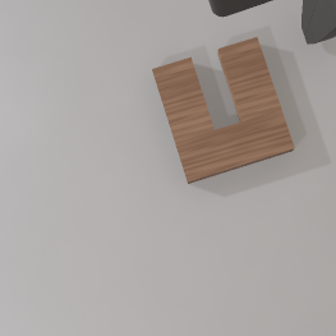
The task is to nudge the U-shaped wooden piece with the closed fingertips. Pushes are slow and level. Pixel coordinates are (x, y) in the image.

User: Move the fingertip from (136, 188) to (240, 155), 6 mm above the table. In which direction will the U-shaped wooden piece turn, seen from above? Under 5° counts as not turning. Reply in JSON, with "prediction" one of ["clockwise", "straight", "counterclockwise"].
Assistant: {"prediction": "counterclockwise"}

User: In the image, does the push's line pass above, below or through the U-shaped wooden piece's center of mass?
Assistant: Below it
